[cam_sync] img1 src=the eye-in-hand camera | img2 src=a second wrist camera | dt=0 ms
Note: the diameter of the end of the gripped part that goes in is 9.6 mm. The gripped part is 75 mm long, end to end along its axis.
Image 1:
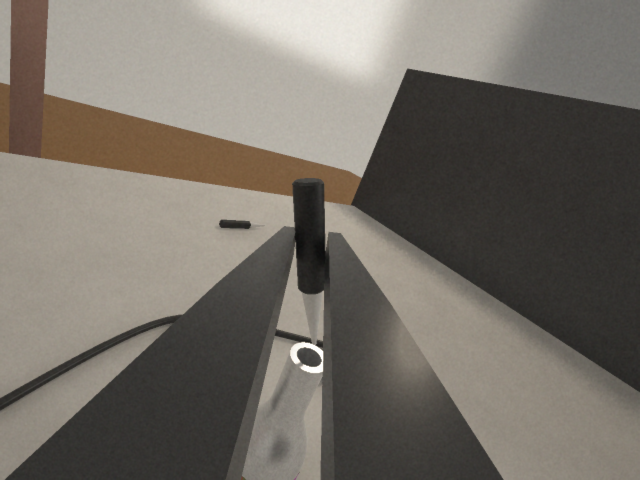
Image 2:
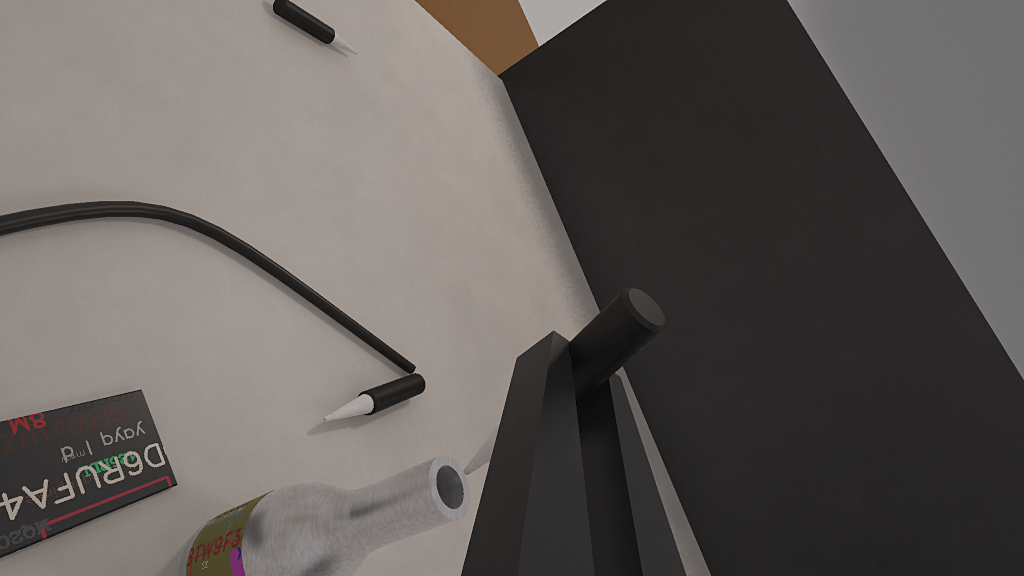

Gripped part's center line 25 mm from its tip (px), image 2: (515, 426)
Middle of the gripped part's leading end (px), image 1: (314, 344)
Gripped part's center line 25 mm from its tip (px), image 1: (312, 296)
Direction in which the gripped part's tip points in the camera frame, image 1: [0.02, 0.94, 0.35]
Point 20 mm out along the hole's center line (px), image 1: (324, 322)
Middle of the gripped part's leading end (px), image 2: (466, 471)
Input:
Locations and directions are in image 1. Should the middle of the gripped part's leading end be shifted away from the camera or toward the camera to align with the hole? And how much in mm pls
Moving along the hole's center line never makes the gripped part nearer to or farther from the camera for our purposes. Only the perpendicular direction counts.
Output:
Toward, 3 mm
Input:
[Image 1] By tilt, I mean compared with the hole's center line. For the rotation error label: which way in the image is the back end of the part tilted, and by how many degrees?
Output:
Left, 21°
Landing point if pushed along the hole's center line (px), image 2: (452, 477)
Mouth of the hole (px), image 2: (450, 486)
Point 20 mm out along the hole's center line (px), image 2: (508, 464)
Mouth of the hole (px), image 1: (309, 356)
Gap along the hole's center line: 5 mm
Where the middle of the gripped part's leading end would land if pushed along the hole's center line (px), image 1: (310, 352)
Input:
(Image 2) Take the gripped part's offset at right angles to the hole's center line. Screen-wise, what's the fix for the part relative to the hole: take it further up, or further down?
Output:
Take it further down on the screen.
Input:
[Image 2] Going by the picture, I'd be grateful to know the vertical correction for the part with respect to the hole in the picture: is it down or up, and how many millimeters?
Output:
Down, 2 mm
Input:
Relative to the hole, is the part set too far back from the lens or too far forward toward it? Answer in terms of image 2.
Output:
Too far back from the lens, 2 mm.
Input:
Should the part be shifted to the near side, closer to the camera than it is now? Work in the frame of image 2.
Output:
Yes
